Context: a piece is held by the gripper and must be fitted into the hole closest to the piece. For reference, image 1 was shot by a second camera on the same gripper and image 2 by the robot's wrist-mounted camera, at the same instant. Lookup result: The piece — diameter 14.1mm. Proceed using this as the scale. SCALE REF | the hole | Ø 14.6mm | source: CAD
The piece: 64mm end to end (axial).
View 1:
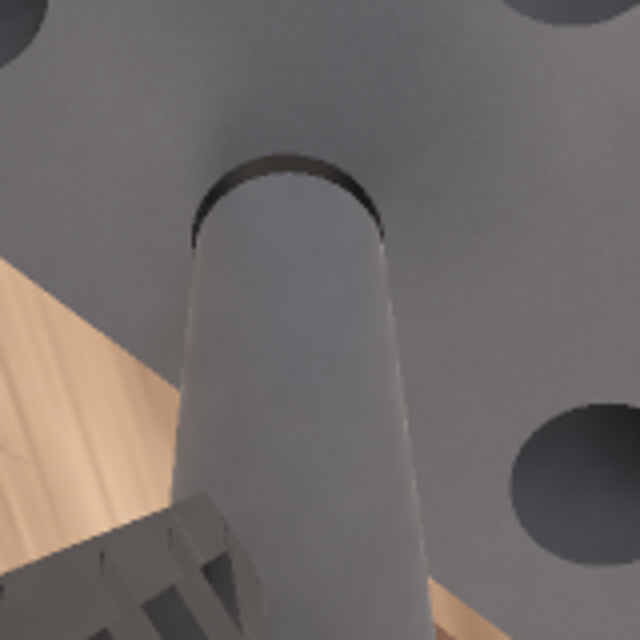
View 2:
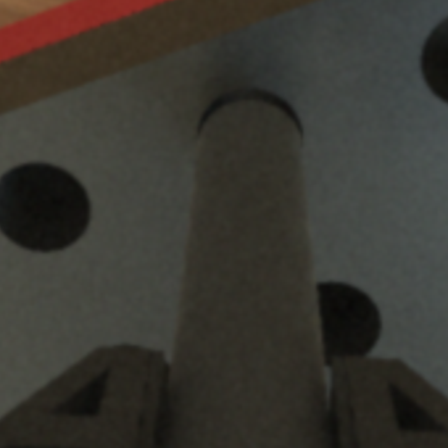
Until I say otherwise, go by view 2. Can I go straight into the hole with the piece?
Yes. It's lined up and straight, so guide it straight in.
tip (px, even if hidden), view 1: x=288, y=249
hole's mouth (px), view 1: x=287, y=243
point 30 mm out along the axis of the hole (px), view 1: x=290, y=472
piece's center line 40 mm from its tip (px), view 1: x=294, y=594
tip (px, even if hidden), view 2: x=249, y=142
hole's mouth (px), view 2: x=249, y=136
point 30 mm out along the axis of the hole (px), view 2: x=248, y=268
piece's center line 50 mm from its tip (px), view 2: x=246, y=419
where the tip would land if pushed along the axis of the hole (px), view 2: x=250, y=137
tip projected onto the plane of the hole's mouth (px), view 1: x=288, y=242
